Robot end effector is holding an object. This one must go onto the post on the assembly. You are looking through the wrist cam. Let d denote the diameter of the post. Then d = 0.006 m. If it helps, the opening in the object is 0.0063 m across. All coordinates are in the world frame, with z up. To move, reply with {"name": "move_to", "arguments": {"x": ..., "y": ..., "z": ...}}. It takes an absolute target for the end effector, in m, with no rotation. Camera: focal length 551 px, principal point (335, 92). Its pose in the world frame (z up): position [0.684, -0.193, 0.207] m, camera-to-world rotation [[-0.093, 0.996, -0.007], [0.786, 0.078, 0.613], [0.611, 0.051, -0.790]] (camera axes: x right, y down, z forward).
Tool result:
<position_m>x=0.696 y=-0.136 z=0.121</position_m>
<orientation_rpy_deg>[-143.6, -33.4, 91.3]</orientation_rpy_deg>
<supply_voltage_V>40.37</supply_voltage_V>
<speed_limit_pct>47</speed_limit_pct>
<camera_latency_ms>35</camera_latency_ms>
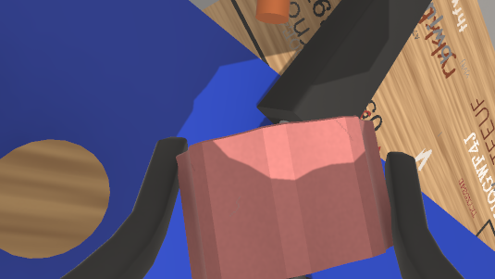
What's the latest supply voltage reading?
40.37 V
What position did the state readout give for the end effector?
x=0.696 y=-0.136 z=0.121
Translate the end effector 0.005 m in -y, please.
{"name": "move_to", "arguments": {"x": 0.696, "y": -0.141, "z": 0.121}}
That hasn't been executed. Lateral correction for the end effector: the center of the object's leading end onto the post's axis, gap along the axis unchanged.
{"name": "move_to", "arguments": {"x": 0.696, "y": -0.139, "z": 0.121}}
